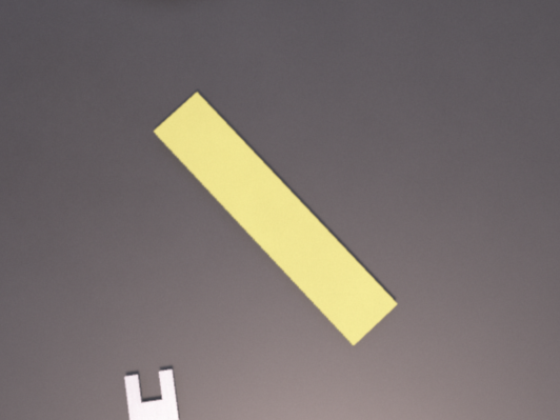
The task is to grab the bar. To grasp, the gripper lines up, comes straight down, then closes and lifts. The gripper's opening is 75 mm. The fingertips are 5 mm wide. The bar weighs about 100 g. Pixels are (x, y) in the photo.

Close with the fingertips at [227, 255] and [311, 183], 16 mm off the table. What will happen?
The fingers miss it, and close on air.
